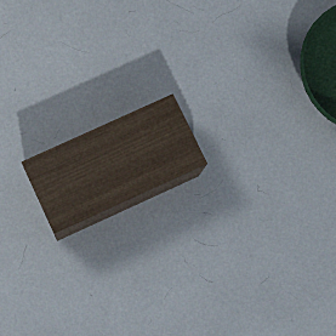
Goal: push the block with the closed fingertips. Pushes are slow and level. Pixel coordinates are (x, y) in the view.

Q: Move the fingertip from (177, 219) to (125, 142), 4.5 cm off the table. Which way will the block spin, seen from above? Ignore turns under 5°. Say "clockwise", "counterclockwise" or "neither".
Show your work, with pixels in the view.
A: In the view, it goes mostly up.
The center of mass is at (113, 169). Projected to the push's height, it's at (114, 164).
The push's line passes right of the center of mass.
Pushing up, right of the center of mass, turns it counterclockwise.
Answer: counterclockwise
